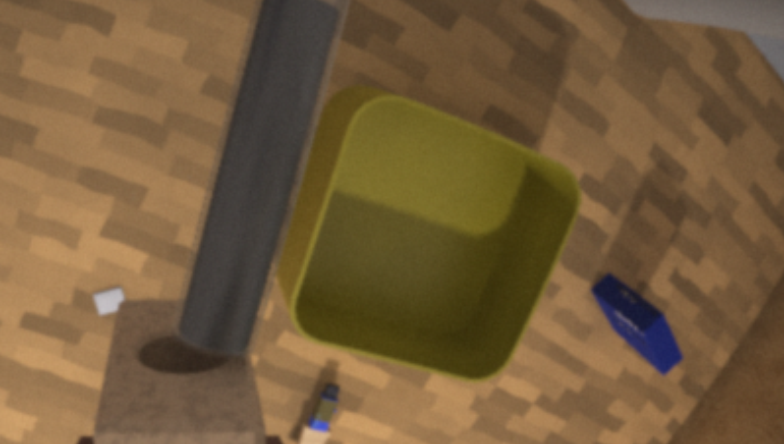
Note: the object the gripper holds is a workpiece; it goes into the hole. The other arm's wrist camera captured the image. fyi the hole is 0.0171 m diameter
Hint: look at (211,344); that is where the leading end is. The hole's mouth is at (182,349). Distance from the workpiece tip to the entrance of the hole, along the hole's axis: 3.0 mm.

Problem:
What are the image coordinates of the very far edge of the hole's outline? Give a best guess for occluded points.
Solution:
(183,330)

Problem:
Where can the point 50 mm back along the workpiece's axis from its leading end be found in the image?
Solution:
(282,78)

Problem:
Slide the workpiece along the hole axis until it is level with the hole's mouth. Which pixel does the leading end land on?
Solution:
(211,358)

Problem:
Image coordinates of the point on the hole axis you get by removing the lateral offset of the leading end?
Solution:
(182,335)

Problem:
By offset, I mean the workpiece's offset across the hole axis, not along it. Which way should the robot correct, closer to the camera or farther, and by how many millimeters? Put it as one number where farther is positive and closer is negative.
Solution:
+3.6 mm

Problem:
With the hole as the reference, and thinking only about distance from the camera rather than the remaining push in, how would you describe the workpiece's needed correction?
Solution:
Further from the camera

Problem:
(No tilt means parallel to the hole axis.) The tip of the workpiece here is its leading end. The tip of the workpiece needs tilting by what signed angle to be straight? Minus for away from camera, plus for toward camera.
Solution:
-10.3°

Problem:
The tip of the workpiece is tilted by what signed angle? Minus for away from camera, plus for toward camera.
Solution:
+10.3°

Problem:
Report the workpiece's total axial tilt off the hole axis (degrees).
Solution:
16.6°
